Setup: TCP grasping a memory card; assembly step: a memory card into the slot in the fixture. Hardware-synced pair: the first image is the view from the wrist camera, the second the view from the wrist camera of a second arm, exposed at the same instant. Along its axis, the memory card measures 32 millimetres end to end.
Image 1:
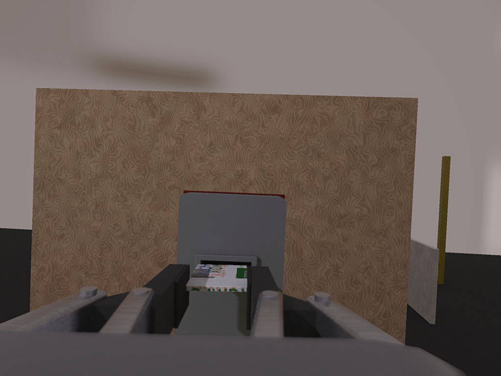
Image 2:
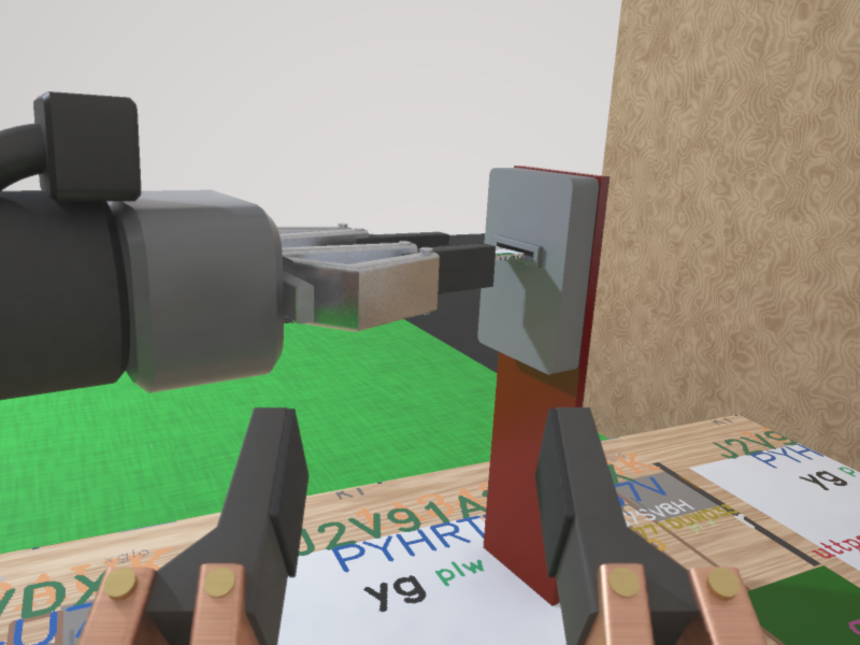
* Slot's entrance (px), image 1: x=226, y=265
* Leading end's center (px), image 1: x=222, y=266
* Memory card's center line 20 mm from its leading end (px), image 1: x=218, y=279
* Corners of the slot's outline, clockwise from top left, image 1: x=200, y=260, x=251, y=262, x=251, y=269, x=200, y=267
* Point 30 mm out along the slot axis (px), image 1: x=221, y=284
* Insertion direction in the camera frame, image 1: [-0.01, -0.02, 1.00]
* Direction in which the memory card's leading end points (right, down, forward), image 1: [-0.02, -0.02, 1.00]
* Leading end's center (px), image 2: x=506, y=251
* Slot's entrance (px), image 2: x=514, y=251
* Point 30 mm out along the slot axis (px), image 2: x=460, y=255
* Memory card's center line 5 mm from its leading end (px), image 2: x=497, y=251
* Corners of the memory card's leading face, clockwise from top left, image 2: x=489, y=244, x=524, y=253, x=523, y=258, x=489, y=249
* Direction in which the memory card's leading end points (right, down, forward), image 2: [0.84, -0.11, 0.54]
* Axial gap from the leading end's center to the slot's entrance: 3.3 mm
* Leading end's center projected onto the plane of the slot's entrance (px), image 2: x=511, y=250
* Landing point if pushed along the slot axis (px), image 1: x=222, y=265

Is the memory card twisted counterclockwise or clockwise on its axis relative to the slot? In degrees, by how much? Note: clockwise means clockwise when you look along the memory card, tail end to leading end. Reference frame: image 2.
1° counterclockwise

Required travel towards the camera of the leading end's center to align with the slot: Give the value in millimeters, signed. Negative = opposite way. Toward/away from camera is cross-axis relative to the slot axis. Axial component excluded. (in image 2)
+1.7

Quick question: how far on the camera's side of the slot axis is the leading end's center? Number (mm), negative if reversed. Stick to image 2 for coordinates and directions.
-1.7

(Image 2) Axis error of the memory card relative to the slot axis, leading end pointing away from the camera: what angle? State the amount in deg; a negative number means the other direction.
0
